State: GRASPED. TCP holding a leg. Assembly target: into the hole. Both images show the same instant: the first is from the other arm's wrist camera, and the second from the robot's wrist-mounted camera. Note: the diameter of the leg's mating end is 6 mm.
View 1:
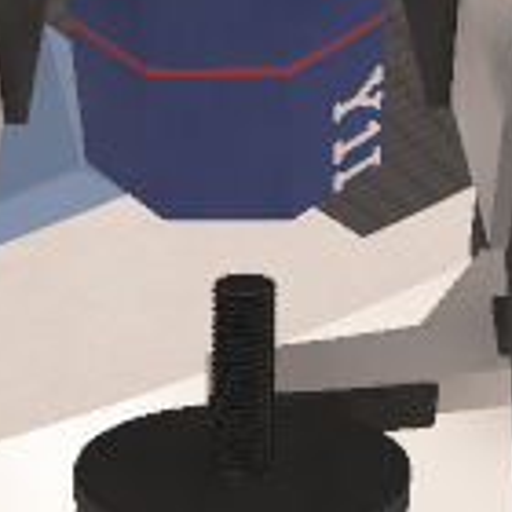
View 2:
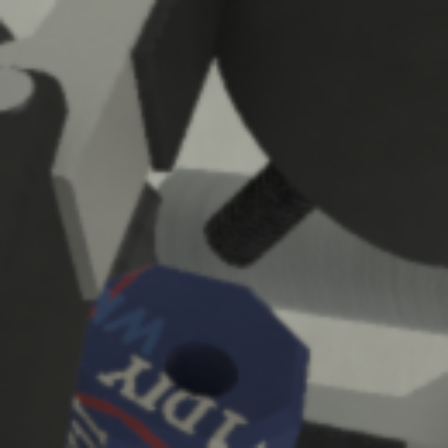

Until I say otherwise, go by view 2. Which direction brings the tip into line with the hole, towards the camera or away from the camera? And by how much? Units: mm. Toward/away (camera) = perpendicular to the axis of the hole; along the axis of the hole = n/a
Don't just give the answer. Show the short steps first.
View 2: tip at (229, 243), hole at (201, 369)
View 1: tip at (244, 282), hole at (263, 154)
Let g be the gap along the axis, d the offset away from view 2's camera, and s the offset to the right in view 2
s ≈ -0.4 mm
In view 2 it looks 12.2 mm out along the axis: 0.64 g + 0.77 d = 12.2
In view 1 it looks -2.2 mm across the axis (right is positive): -1.0 d - 0.04 s = -2.2
Solving: g = 16.4 mm, d = 2.2 mm
=> towards, 2.2 mm
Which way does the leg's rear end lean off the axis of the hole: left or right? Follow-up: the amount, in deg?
right, 25 degrees
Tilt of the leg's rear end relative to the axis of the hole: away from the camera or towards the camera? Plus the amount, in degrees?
away, 2 degrees
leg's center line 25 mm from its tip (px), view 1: (241, 506)
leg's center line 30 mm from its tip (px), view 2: (442, 41)
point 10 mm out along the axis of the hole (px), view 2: (217, 305)
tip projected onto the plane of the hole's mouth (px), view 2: (201, 352)
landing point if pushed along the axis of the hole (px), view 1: (237, 152)
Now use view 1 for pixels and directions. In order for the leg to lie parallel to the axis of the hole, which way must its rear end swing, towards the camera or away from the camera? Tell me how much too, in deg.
away, 25 degrees
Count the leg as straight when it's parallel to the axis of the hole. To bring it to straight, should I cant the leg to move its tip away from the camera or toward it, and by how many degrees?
Tip toward the camera, 25°
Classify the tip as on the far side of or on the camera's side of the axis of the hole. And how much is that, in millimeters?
far side, 0.5 mm
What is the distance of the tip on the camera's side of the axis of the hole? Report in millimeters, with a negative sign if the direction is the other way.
-0.5
